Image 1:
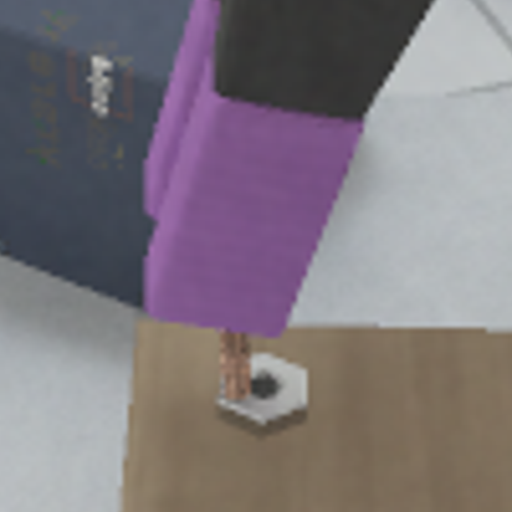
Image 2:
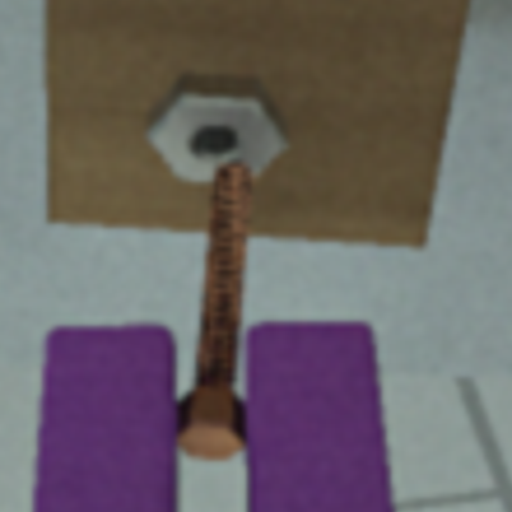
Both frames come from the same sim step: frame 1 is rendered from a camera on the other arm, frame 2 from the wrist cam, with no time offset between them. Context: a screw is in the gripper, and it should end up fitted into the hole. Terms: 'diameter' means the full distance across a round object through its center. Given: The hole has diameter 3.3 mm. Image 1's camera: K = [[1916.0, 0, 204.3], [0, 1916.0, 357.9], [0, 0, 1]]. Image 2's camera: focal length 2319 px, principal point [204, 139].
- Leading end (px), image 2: [233, 172]
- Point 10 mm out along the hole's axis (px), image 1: [265, 311]
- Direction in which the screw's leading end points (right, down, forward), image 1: [0.05, 0.75, 0.66]
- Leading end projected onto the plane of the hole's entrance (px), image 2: [233, 170]
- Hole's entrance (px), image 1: [263, 383]
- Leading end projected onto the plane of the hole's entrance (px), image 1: [236, 393]
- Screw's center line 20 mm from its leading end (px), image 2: [213, 399]

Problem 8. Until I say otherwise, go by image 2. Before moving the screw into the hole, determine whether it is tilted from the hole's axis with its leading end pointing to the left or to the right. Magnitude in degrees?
Right, 1 degree
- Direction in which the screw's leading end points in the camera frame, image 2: [0.08, -0.76, 0.64]

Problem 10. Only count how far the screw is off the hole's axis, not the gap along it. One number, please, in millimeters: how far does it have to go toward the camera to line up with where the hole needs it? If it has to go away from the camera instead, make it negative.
+3 mm
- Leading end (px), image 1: [236, 391]

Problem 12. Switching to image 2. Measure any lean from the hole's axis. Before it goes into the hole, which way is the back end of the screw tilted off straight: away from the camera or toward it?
The back end is tilted 3° away from the camera.

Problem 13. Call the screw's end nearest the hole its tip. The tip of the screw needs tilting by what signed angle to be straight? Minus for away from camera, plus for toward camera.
-3°
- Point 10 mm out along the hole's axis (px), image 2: [209, 249]
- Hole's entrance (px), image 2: [216, 144]

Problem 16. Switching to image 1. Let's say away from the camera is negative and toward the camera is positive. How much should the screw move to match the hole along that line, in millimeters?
-1 mm

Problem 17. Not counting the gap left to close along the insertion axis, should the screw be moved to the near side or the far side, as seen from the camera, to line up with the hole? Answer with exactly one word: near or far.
far
